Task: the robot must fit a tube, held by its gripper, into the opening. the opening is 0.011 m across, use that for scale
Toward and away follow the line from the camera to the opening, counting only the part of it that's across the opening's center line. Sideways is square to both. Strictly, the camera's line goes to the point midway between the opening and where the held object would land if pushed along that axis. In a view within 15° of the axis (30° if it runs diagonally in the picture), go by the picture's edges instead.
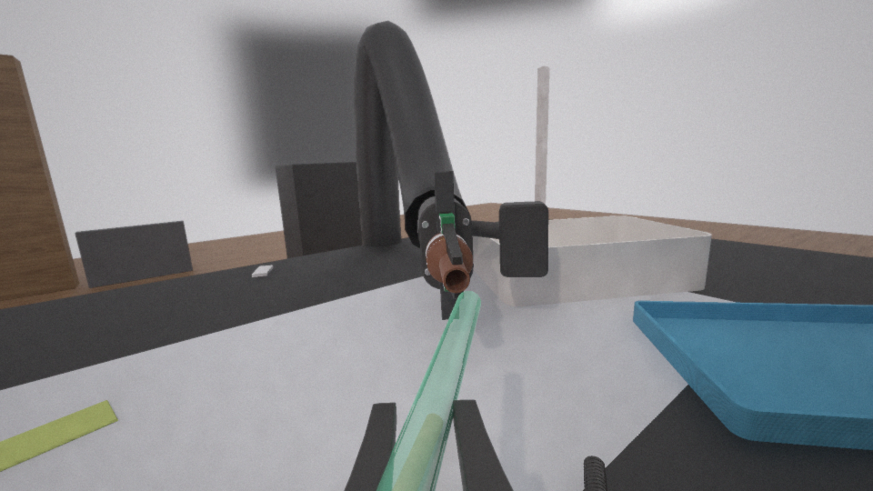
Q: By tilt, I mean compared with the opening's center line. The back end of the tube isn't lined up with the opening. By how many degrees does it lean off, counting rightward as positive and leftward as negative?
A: -14°
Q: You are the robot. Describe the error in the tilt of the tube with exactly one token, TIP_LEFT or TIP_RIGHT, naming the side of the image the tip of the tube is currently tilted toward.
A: TIP_RIGHT
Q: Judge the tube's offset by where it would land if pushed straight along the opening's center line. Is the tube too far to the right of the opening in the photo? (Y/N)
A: Y
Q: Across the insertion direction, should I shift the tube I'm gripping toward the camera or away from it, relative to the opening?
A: I should shift it away from the camera.
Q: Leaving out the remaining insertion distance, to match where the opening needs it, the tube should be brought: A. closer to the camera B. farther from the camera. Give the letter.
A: B
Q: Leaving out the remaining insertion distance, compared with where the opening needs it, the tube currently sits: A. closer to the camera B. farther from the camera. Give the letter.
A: A
